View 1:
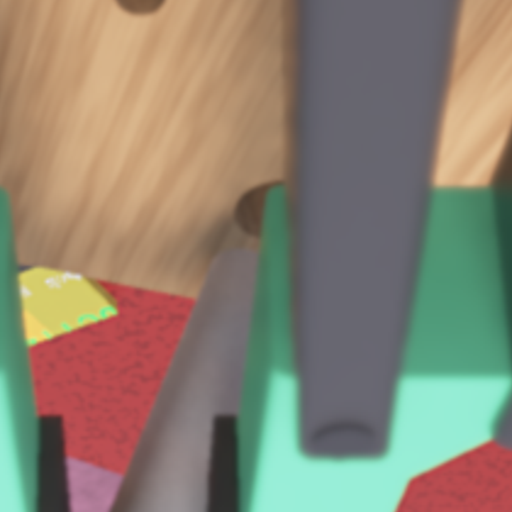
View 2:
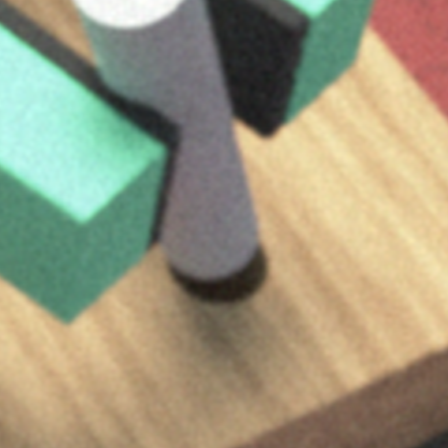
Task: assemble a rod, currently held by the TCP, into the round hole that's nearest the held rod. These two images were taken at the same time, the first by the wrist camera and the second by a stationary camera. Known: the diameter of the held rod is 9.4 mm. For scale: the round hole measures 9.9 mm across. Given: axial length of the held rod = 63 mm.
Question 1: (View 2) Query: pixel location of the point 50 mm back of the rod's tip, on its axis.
(148, 31)
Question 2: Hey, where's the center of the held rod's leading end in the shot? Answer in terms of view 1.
(251, 279)
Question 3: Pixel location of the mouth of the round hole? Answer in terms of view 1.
(278, 211)
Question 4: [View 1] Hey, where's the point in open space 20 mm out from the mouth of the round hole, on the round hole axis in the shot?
(284, 365)
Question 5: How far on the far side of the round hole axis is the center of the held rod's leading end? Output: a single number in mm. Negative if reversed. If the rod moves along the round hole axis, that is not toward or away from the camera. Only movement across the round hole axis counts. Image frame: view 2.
-2.8
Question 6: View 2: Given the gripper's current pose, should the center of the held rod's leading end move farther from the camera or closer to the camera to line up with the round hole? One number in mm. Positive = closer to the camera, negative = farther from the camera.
-2.8
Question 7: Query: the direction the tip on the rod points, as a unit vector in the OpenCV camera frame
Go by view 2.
[0.30, 0.36, 0.88]
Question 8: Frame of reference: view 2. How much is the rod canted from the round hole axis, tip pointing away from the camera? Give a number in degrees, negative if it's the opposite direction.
18
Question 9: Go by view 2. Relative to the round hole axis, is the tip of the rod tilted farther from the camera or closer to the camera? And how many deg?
farther, 18°
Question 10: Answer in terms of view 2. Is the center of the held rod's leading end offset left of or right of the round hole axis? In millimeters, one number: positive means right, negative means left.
-1.5
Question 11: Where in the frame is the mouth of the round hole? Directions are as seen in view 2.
(217, 261)
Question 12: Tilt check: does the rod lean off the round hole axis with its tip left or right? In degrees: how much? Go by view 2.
right, 9°
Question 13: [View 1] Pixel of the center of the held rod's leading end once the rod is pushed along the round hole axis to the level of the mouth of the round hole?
(249, 211)
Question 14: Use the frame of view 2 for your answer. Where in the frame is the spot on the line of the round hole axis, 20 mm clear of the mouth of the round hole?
(246, 143)
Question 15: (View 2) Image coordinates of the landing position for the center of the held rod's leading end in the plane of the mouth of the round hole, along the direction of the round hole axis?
(196, 282)
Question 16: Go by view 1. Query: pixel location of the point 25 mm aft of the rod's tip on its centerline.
(175, 470)
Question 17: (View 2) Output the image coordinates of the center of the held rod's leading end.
(208, 230)
